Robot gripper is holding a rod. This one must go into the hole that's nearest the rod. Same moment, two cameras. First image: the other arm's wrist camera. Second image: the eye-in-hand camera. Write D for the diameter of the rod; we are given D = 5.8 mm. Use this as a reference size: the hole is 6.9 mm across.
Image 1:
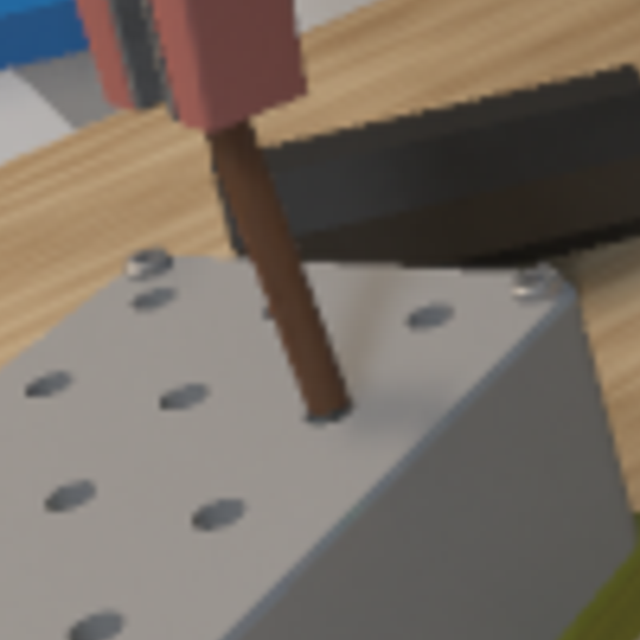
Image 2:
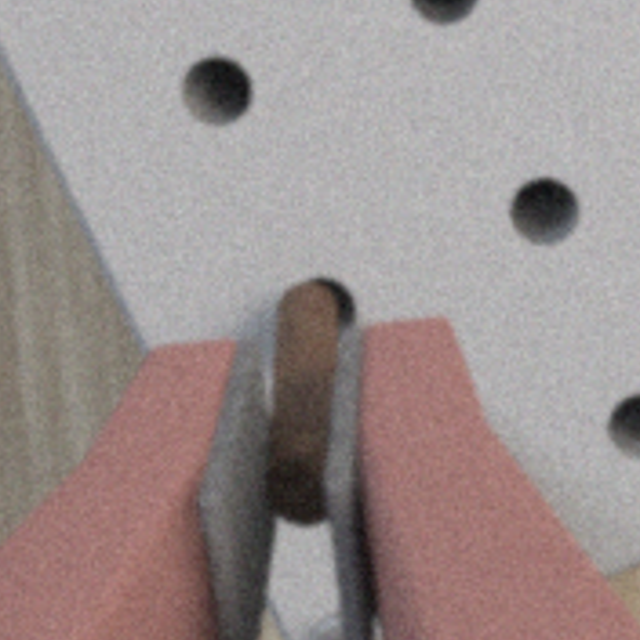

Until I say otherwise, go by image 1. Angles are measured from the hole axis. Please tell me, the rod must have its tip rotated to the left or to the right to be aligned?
To the left.
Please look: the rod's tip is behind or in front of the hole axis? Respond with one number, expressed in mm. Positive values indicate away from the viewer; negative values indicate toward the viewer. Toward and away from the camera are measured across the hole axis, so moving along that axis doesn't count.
-1
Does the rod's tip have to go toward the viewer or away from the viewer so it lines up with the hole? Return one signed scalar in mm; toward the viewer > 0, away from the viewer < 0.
-1
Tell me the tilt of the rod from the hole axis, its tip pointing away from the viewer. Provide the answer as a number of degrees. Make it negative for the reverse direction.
-3
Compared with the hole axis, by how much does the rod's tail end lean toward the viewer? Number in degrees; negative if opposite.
-3
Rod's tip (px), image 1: [329, 404]
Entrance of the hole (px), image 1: [330, 410]
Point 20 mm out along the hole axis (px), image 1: [282, 266]
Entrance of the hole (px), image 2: [321, 311]
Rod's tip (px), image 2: [306, 310]
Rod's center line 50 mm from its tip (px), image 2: [307, 470]
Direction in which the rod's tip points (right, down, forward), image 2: [-0.12, -0.11, 0.99]
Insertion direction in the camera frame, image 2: [-0.05, -0.11, 0.99]
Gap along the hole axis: 1 mm
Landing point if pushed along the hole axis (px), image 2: [307, 307]
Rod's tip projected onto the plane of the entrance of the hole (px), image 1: [332, 414]
